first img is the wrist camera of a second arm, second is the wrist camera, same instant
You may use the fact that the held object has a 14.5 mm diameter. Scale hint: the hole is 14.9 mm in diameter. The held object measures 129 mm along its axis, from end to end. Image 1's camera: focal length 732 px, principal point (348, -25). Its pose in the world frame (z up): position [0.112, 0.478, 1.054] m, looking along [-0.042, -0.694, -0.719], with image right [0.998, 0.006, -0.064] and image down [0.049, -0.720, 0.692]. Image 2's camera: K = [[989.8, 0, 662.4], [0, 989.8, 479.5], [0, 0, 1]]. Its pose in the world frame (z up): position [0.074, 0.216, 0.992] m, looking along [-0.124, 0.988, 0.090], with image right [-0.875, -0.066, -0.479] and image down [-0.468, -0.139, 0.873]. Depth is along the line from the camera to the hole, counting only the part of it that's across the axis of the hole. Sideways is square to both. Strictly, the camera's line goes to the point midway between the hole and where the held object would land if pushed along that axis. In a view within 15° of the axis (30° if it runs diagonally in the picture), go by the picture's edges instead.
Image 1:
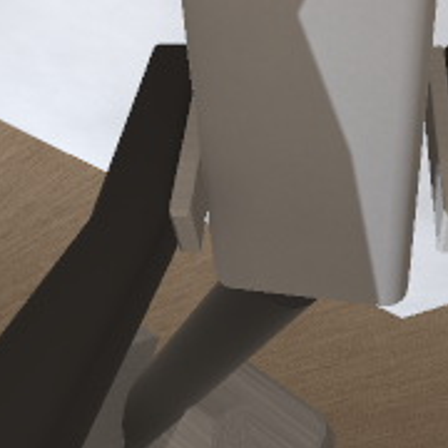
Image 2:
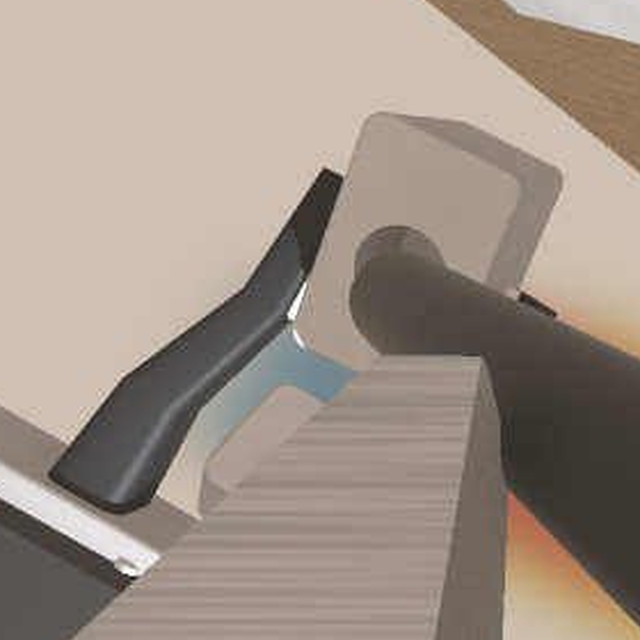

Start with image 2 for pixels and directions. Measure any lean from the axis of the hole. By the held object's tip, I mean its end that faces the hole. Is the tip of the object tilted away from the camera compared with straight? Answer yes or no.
yes
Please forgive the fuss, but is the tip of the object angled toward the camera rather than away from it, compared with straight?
No
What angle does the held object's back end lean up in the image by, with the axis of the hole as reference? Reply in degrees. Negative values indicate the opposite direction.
-11
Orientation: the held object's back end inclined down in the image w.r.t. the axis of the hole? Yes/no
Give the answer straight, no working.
yes
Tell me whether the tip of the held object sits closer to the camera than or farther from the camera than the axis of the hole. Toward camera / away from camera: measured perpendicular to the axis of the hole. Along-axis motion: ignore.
closer
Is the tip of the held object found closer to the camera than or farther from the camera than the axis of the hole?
closer
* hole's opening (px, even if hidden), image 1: (325, 188)
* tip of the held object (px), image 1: (290, 262)
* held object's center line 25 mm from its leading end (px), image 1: (243, 310)
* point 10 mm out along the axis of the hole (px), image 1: (325, 232)
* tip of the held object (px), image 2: (402, 302)
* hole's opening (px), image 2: (400, 272)
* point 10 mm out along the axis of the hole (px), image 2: (380, 280)
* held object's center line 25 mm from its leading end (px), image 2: (443, 332)
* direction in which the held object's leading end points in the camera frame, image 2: [-0.42, -0.30, 0.86]
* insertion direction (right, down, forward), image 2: [0.03, -0.32, 0.95]
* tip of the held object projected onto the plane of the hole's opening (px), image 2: (436, 284)
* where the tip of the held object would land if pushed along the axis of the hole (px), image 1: (287, 180)
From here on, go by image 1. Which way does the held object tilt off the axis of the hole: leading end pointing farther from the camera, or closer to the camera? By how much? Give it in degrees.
16 degrees closer
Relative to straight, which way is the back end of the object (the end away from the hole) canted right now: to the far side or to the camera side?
Far side
